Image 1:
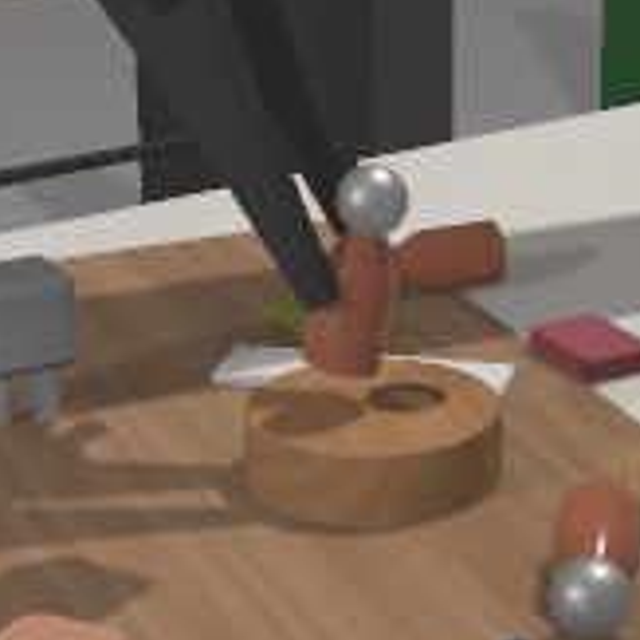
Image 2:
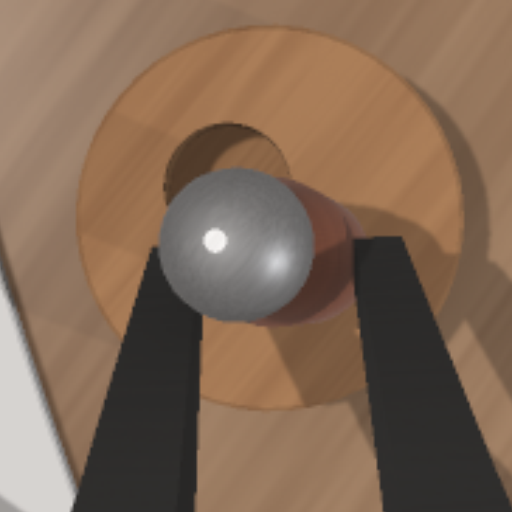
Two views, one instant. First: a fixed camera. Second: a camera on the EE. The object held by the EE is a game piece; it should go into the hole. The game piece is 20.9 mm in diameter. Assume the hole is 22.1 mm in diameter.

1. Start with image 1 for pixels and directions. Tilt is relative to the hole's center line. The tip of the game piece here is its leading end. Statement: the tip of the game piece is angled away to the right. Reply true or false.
false
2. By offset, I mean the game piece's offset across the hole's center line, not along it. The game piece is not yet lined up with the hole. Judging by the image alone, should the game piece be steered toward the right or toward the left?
Toward the right
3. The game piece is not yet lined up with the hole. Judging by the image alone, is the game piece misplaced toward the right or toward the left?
Toward the left
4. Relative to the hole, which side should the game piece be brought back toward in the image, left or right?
Right
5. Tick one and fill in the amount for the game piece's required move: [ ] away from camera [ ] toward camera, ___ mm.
Away from camera, 5.0 mm
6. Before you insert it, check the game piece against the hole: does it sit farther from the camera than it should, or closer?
Closer
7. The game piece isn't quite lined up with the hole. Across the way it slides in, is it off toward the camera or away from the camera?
toward
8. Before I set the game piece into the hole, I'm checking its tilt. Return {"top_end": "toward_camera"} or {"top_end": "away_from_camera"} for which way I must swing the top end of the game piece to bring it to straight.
{"top_end": "toward_camera"}
